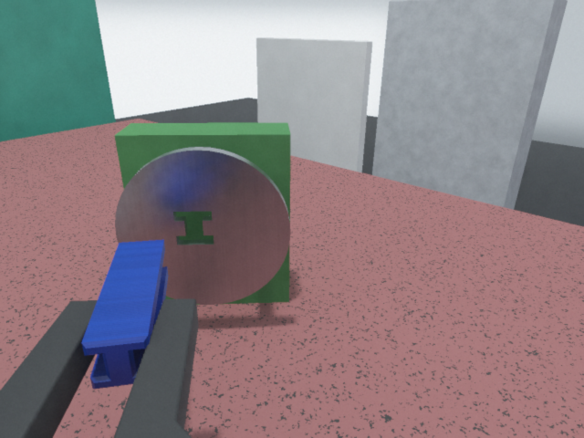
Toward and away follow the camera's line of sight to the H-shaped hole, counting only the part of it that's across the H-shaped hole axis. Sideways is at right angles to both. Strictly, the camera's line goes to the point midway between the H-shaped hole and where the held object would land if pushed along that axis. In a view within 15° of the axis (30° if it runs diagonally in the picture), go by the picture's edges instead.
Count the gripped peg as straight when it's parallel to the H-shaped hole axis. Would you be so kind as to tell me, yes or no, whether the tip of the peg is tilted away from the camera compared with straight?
Yes
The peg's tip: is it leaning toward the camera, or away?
away
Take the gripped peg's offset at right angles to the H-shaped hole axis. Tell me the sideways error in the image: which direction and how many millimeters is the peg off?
Left, 12 mm
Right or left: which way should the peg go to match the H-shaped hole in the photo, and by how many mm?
Right, 12 mm
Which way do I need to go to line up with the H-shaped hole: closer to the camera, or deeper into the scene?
Closer to the camera.
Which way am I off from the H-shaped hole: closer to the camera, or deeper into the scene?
Deeper into the scene.
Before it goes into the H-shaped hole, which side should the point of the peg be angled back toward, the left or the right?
It should be angled back toward the right.
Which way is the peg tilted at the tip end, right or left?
Left
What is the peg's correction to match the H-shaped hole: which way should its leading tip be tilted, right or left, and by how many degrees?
Right, 7.1 degrees
